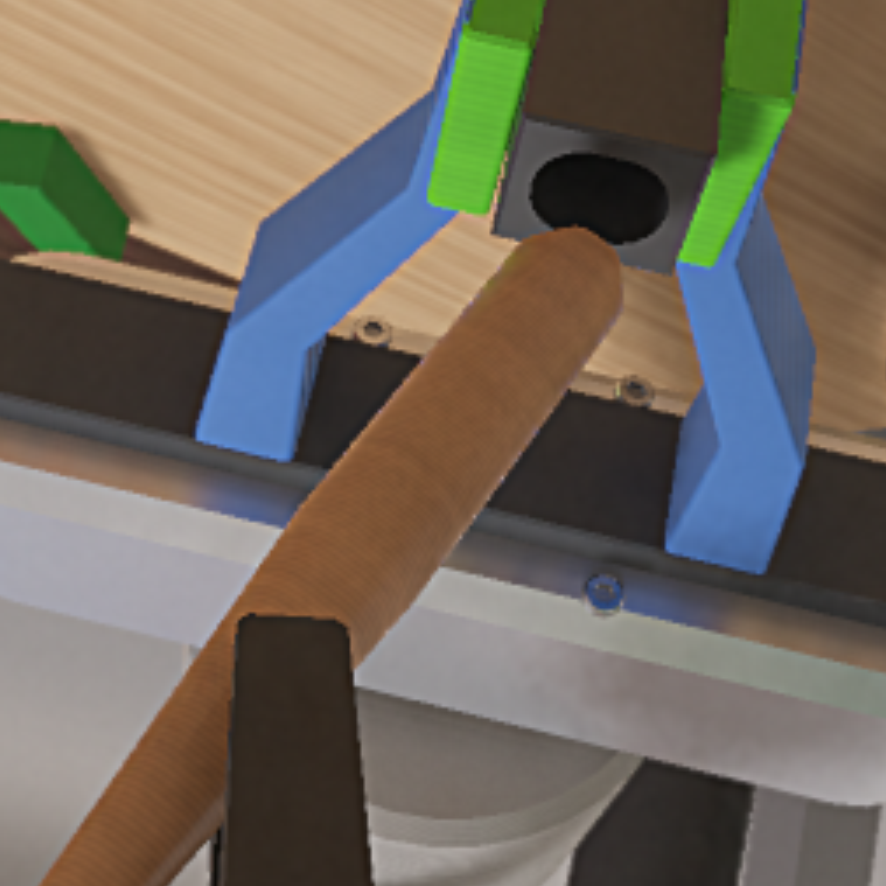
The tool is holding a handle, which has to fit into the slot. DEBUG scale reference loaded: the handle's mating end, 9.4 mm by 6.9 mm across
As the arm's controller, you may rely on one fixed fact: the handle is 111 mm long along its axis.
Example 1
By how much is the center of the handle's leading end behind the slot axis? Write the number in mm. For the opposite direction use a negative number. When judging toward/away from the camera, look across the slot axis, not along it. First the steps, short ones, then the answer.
Leading end at (588, 255), slot at (598, 199)
Gap along the axis ≈ 4.5 mm
Pushed straight in, it lands at (593, 219)
Its miss has a component of 20.3 px away from the viewer
Scale that way ≈ 10.16 px/mm
Offset = 20.3 / 10.16 = 2.0 mm
Answer: +2.0
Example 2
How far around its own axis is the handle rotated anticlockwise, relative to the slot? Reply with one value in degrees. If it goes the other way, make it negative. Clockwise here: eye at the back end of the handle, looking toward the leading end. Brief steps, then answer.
Across its leading end, its midline runs from (558, 234) to (617, 277)
Matched to the slot, that would run from (555, 240) to (621, 271)
So it's rolled about 14° clockwise
Answer: -14
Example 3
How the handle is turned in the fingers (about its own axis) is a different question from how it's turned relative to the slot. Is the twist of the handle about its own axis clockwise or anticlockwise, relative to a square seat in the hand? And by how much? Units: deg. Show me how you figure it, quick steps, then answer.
Across its leading end, its midline runs from (558, 234) to (617, 277)
Square in the fingers, that would run from (555, 240) to (620, 271)
So it's rolled about 14° clockwise
Answer: Clockwise, 14 degrees
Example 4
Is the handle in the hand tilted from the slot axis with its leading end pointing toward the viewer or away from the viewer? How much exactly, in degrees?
Away, 3 degrees
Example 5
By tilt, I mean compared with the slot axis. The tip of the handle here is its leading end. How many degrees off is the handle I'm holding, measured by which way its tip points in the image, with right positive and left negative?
19°
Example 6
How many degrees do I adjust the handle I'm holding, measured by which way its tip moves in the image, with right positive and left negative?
-19°
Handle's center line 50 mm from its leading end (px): (239, 706)
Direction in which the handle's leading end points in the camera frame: [0.52, -0.59, 0.61]
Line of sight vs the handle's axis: 41 degrees
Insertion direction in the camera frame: [0.21, -0.72, 0.66]
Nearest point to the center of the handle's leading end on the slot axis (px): (593, 235)
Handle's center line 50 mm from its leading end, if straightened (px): (507, 819)
